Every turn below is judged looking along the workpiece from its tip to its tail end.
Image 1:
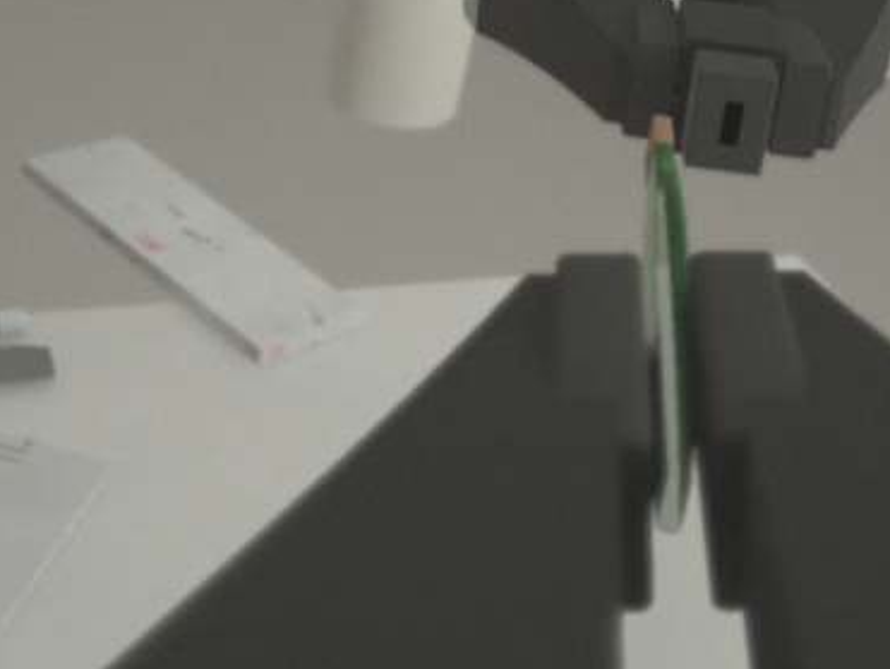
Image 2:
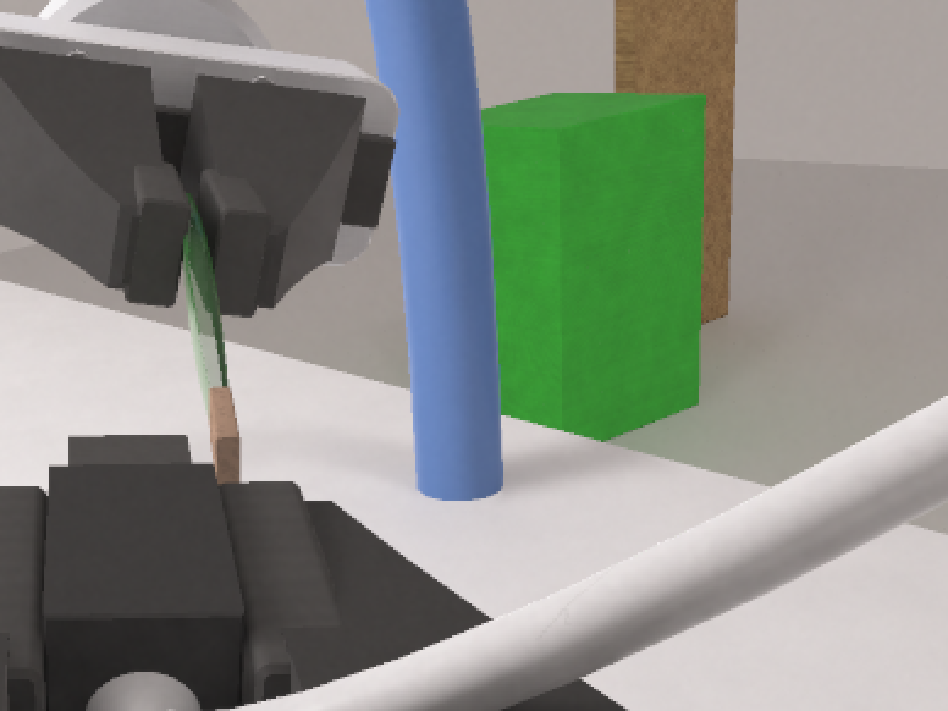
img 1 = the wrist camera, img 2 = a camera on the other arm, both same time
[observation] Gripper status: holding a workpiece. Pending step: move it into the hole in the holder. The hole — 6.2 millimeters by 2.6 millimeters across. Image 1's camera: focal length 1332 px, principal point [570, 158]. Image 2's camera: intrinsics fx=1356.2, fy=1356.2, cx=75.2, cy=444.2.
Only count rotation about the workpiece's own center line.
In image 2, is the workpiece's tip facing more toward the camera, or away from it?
toward
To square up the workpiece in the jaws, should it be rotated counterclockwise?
no
